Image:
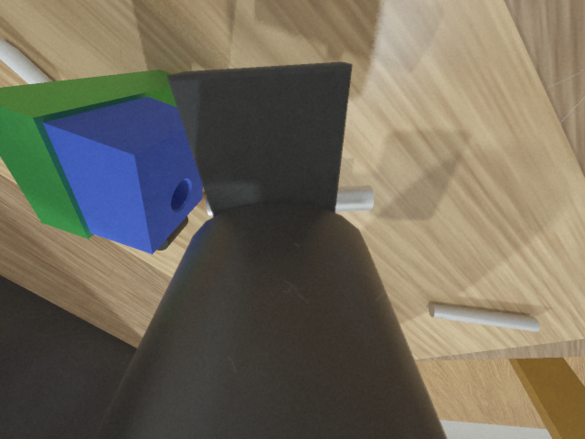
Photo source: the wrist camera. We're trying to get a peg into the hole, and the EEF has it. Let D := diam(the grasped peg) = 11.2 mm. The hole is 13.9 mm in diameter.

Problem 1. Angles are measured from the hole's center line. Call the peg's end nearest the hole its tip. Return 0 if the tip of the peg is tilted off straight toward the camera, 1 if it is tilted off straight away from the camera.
1
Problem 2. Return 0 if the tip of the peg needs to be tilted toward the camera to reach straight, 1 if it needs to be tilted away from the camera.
0
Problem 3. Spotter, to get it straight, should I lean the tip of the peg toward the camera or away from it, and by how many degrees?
Toward the camera, 6°
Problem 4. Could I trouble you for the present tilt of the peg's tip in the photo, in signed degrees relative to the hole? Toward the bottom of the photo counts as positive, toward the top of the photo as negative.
+21°
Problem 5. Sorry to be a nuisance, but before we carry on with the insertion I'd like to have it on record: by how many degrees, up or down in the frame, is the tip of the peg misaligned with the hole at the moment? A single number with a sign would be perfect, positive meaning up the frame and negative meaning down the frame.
-21°
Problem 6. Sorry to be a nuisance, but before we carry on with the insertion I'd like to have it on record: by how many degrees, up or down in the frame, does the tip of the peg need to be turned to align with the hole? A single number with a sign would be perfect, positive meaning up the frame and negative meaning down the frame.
+21°
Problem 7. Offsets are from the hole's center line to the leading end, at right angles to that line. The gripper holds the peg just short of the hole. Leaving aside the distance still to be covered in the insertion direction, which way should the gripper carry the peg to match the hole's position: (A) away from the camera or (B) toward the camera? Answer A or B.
B
